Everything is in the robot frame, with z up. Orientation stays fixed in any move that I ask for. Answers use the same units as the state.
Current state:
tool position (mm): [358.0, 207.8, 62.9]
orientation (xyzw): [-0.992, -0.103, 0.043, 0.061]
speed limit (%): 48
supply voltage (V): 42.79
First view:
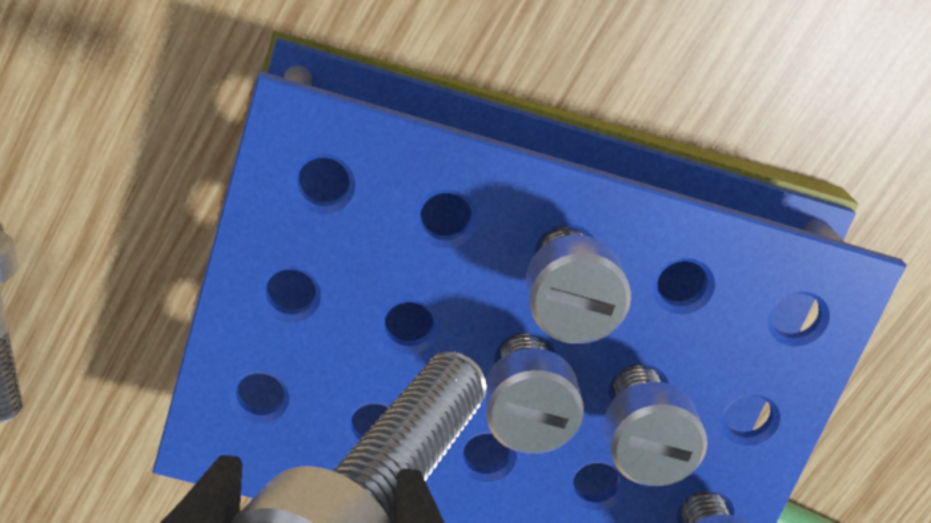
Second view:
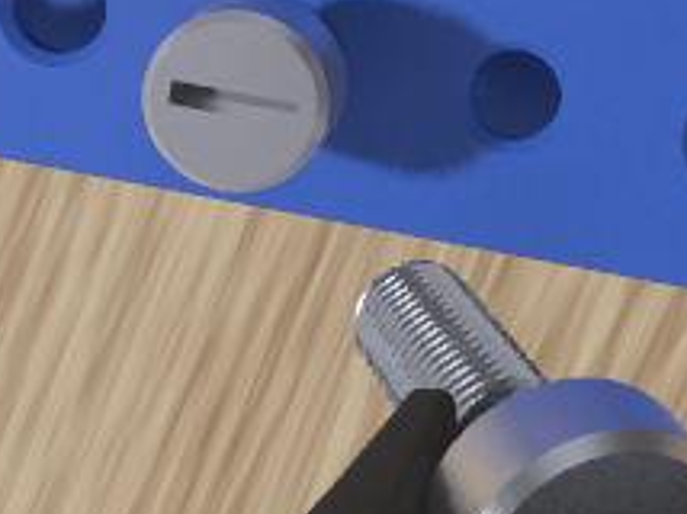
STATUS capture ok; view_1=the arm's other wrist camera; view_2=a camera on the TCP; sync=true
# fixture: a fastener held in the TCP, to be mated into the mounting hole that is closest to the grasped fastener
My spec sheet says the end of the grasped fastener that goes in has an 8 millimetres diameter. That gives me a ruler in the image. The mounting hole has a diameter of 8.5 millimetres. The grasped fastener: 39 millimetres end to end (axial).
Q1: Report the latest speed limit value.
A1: 48%

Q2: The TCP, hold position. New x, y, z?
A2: [358.0, 207.8, 62.9]
